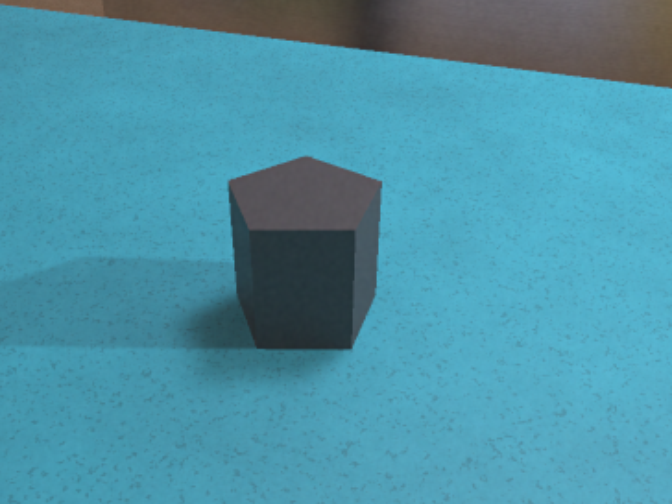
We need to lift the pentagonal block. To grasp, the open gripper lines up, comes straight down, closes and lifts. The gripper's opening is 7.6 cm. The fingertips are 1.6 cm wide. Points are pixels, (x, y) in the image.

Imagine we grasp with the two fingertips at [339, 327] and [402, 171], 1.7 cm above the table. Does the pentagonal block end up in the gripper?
Yes.
